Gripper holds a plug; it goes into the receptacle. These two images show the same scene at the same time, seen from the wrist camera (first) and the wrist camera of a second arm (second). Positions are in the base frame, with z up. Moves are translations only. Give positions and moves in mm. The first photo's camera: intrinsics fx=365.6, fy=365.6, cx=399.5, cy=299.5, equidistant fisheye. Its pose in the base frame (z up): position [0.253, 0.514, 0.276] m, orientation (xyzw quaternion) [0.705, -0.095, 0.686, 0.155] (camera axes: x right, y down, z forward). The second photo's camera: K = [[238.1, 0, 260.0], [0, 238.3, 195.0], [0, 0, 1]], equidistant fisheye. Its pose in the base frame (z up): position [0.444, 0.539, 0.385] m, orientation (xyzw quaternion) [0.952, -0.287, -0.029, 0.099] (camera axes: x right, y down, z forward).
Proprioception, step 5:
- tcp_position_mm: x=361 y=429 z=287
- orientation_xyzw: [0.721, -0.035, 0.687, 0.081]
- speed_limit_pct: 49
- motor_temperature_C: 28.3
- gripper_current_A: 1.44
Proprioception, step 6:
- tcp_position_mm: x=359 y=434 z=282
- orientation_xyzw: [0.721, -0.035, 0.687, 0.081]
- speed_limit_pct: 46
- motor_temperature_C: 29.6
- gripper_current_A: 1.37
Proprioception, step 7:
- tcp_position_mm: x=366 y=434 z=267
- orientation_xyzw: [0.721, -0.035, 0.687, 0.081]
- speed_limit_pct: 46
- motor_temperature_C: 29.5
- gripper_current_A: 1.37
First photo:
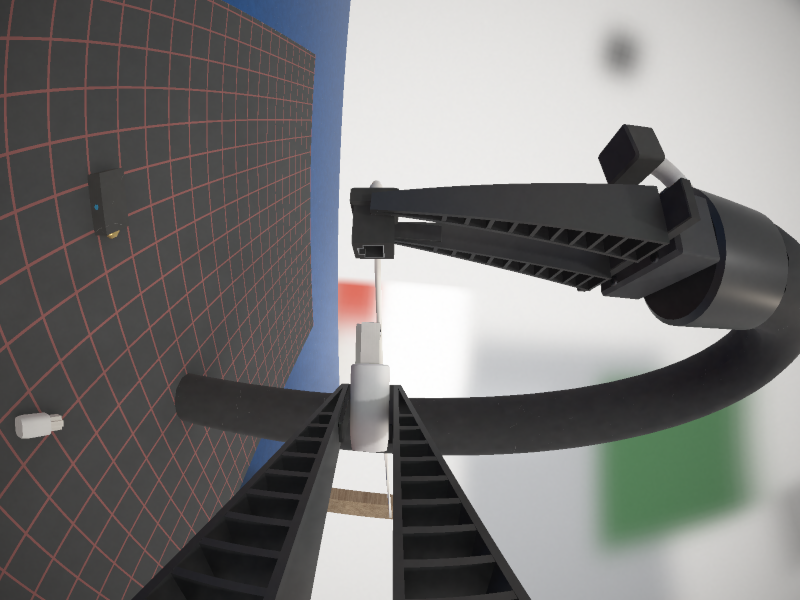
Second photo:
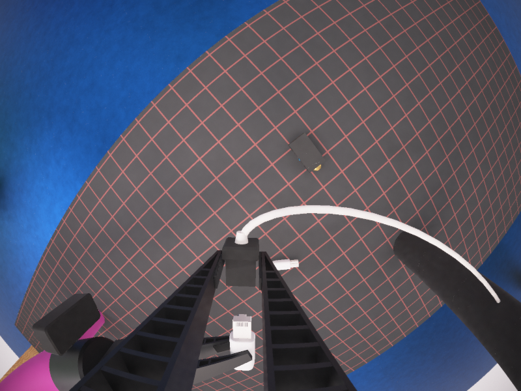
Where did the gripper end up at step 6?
x=359 y=434 z=282
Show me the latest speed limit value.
46%
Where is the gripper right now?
x=366 y=434 z=267
